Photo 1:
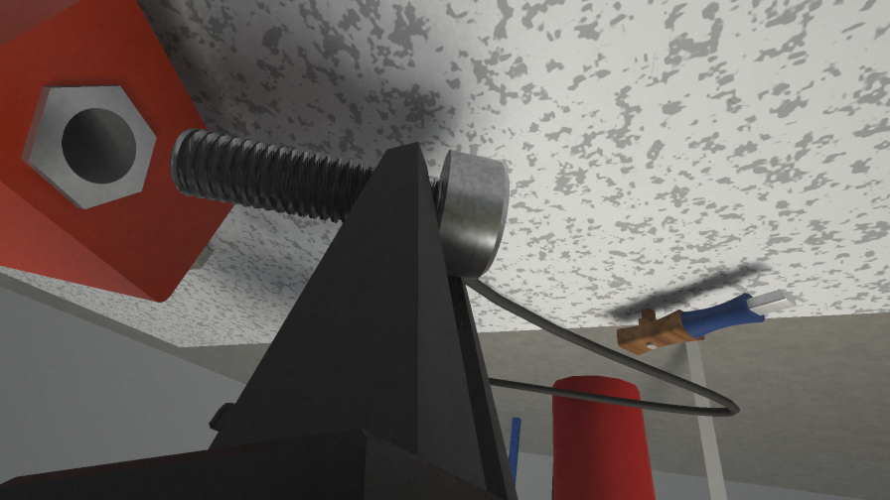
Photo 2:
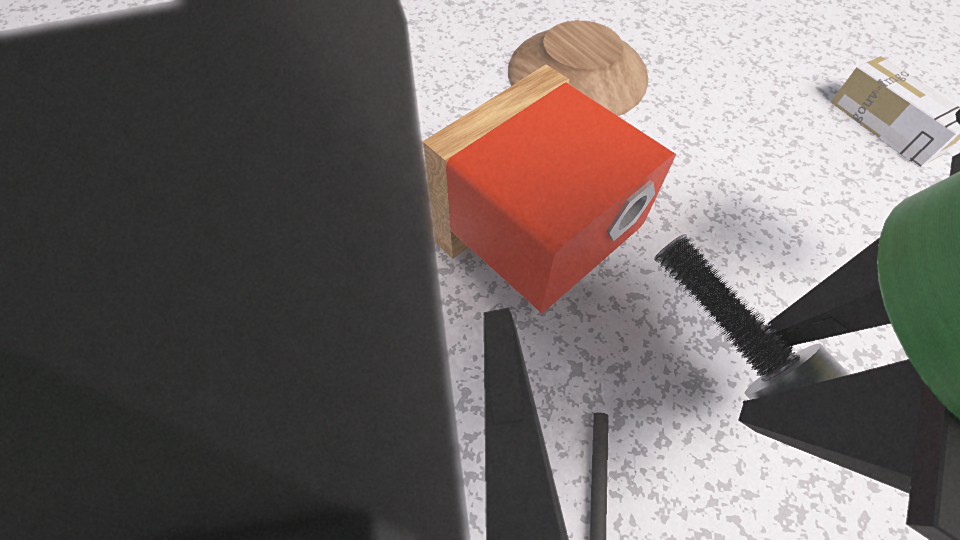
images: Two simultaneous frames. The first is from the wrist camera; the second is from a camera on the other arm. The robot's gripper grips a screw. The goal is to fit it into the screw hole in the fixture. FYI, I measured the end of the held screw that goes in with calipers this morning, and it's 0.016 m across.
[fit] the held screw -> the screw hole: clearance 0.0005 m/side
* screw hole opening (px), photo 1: (102, 146)
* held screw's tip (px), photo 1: (189, 161)
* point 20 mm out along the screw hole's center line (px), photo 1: (184, 164)
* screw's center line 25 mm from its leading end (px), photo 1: (301, 183)
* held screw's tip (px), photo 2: (669, 246)
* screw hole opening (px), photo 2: (632, 212)
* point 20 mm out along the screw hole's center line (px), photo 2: (673, 243)
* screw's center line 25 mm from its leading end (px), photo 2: (714, 296)
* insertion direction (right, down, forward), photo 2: [-0.68, -0.63, 0.38]
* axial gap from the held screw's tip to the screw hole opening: 19.5 mm
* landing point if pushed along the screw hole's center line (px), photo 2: (630, 217)
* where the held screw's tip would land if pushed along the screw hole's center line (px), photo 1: (111, 145)
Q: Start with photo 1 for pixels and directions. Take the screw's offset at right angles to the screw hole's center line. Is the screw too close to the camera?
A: No.
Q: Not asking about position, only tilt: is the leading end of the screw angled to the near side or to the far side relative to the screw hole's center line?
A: near side
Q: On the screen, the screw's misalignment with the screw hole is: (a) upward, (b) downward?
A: (a) upward
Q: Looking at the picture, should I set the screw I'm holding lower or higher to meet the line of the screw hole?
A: lower
